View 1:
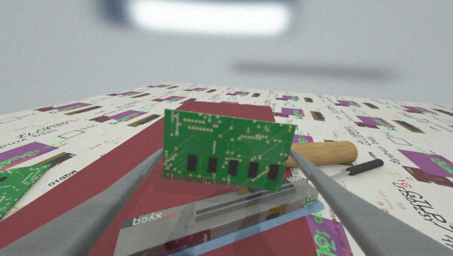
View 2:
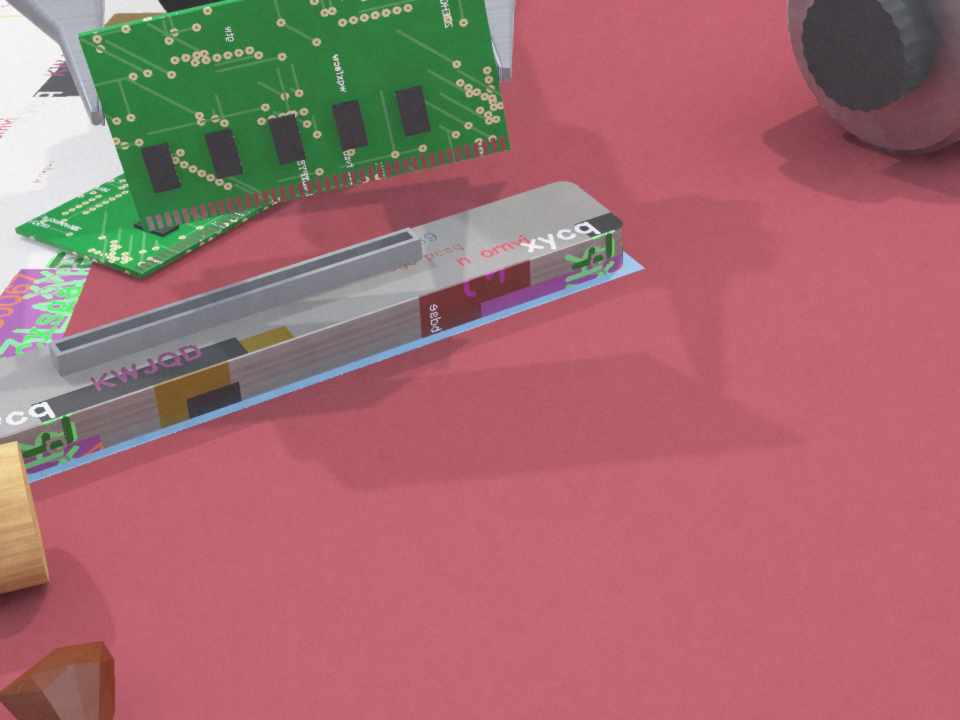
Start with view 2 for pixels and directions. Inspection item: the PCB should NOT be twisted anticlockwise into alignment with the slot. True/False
False

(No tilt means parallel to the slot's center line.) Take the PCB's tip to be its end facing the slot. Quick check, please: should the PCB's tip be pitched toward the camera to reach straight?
Yes

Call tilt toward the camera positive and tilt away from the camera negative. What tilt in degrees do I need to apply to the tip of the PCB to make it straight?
+3°

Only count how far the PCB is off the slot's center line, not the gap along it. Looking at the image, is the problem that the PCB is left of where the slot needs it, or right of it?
It's right of it.

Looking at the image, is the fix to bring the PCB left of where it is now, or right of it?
The fix is to bring it left.

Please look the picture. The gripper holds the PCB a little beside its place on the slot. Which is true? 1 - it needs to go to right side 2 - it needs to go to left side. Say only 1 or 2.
2

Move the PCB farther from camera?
No

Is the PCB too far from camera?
Yes

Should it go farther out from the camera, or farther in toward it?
Farther in toward the camera, 8.0 mm.

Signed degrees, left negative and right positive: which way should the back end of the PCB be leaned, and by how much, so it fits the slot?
+7°

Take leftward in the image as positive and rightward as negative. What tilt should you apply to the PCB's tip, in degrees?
7°

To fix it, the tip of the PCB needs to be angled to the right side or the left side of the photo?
It needs to be angled to the left side.
